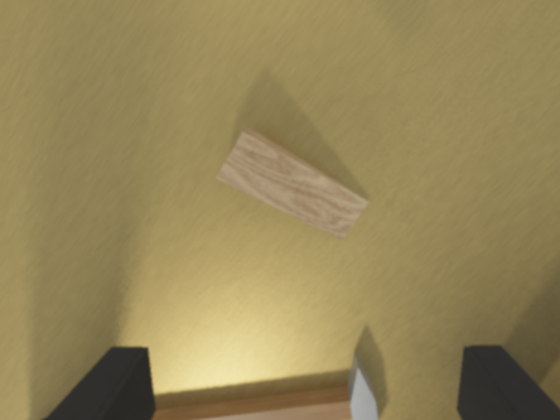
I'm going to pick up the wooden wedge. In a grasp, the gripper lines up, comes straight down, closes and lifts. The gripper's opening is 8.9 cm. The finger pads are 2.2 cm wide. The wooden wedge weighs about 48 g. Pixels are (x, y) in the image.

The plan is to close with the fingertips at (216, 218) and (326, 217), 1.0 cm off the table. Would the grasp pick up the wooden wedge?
No
